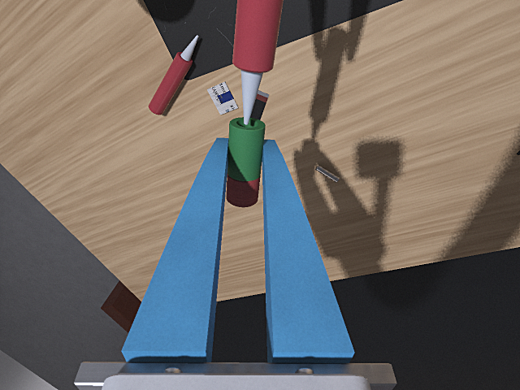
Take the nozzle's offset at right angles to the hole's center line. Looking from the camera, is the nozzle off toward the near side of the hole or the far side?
Near side
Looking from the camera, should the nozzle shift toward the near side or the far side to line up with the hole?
Far side
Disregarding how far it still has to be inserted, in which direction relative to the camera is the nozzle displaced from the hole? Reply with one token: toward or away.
toward
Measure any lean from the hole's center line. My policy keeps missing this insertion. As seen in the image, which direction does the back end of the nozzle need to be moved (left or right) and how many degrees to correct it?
Left, 2 degrees
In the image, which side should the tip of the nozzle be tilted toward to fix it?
Right
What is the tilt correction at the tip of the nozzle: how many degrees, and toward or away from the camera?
4° toward the camera
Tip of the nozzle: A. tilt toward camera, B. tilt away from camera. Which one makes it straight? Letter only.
A
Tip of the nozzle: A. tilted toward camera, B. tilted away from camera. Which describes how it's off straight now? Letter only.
B
